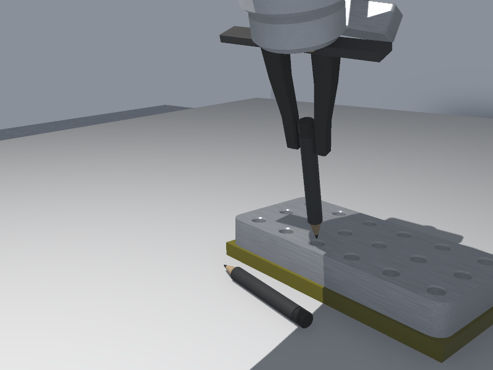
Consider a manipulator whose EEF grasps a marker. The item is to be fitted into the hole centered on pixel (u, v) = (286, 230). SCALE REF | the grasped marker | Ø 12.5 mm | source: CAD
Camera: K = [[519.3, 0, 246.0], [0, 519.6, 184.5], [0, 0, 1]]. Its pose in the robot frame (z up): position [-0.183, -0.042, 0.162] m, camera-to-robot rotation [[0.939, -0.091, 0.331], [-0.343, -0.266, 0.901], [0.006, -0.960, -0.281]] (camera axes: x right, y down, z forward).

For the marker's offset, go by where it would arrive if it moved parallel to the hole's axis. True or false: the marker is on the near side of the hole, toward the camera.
True

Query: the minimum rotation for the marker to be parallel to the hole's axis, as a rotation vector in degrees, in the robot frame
[-15, 15, 0]

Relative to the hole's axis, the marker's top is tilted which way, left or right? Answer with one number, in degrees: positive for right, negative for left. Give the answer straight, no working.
-6

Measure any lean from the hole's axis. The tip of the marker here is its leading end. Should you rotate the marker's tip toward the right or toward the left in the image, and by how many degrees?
Toward the left, 6°

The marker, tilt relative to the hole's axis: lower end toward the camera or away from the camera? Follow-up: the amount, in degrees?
away, 20°

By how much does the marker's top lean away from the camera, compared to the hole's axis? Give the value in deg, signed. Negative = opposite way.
-20

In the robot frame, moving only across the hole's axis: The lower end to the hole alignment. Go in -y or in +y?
+y

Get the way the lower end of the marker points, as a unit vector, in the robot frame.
[0.25, 0.26, -0.93]

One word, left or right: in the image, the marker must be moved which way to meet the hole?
left

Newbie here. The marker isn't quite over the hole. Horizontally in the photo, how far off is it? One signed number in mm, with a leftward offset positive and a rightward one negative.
-26.3 mm
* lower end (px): (316, 238)
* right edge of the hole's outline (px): (293, 230)
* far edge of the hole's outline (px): (286, 228)
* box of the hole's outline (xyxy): [279, 227, 293, 233]
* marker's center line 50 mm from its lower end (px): (312, 190)
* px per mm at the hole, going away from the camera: 0.4
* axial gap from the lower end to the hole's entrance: 0.18 cm
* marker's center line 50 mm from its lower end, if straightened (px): (319, 181)
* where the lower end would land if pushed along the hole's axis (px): (316, 239)
